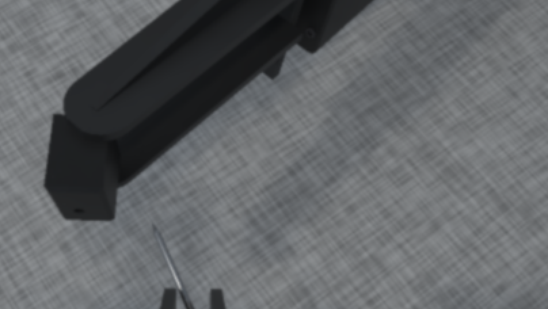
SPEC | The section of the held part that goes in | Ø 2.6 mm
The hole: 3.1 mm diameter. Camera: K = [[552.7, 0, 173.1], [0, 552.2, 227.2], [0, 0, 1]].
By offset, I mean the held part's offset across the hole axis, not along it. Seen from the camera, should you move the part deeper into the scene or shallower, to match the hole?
Shallower

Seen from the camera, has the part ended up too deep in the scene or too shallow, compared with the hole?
Too deep

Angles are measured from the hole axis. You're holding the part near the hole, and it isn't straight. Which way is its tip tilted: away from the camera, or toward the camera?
toward

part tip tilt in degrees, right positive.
-27.4

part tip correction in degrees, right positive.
27.4

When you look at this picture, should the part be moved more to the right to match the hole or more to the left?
left

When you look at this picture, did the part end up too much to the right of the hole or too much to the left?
right

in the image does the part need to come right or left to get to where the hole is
left
